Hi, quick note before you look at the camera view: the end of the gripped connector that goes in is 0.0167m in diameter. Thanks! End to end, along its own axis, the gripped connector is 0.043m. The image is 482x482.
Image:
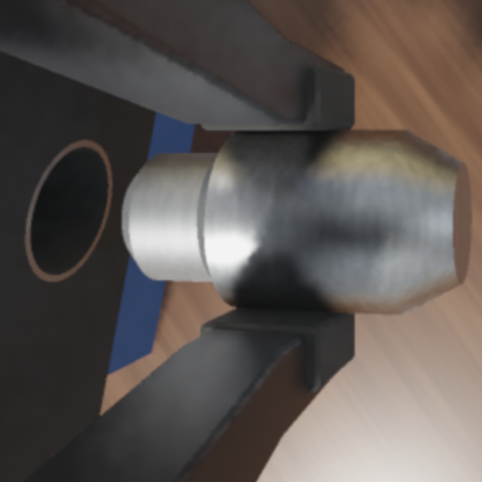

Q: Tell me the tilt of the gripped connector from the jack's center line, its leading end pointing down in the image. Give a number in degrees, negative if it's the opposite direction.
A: 11.0
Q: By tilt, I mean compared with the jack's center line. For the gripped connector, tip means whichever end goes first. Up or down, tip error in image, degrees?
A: Down 11.0°
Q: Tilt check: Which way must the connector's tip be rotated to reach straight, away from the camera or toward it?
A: The tip must be rotated 3.7° toward the camera.
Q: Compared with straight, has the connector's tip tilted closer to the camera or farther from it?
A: Farther from the camera.
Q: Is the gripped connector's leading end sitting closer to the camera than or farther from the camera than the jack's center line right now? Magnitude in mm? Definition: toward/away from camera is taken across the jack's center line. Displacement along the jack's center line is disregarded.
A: 3.5 mm farther
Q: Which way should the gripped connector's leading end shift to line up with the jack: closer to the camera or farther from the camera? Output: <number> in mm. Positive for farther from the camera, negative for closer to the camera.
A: -3.5
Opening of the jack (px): (71, 210)
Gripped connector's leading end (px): (145, 215)
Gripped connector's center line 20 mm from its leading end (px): (287, 218)
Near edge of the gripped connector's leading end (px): (122, 210)
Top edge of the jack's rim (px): (90, 147)
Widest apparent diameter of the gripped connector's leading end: 88 px
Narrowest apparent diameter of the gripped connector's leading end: 44 px
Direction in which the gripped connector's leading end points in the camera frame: [-0.97, 0.00, 0.23]
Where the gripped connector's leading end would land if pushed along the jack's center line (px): (88, 201)
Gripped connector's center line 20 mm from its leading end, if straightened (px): (285, 249)
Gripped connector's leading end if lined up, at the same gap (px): (129, 224)
